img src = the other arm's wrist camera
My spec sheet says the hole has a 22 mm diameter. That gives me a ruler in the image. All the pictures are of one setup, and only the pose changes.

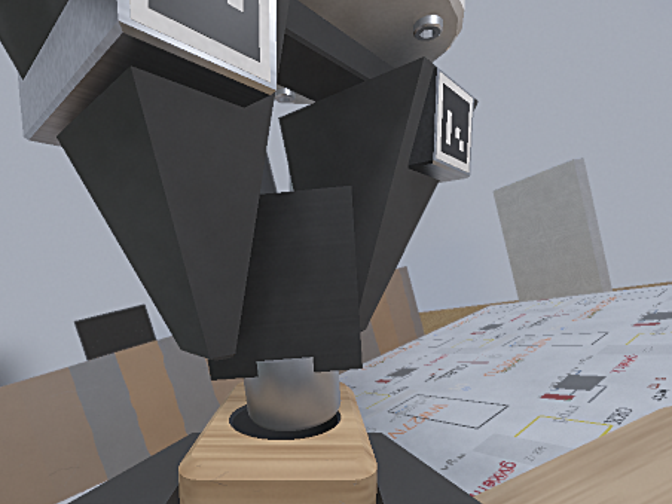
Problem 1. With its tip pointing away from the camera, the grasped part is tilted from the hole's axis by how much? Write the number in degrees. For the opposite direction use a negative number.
6

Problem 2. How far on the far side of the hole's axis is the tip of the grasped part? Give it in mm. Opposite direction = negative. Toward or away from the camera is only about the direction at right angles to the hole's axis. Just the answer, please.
0.4

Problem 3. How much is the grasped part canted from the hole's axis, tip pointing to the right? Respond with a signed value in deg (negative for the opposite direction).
5

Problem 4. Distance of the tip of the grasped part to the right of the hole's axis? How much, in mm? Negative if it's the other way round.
2.0

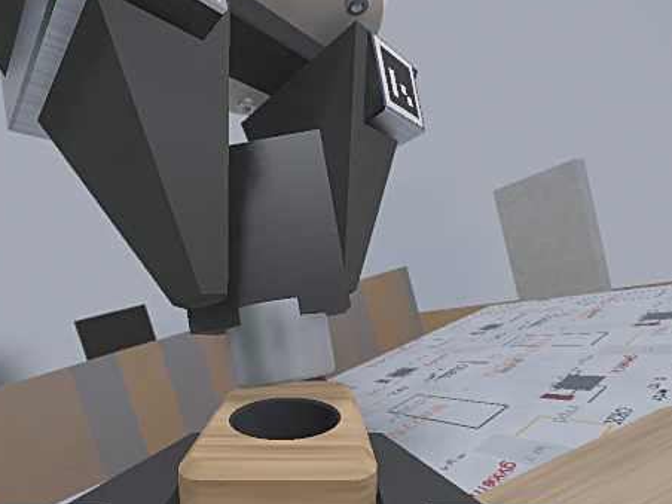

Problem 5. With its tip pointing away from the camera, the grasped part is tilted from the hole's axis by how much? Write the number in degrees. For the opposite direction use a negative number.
-12

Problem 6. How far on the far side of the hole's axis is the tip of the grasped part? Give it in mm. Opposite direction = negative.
-6.1

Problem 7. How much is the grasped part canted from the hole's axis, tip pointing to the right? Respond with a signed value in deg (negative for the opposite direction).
9

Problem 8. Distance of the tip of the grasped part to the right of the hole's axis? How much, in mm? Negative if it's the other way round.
0.1
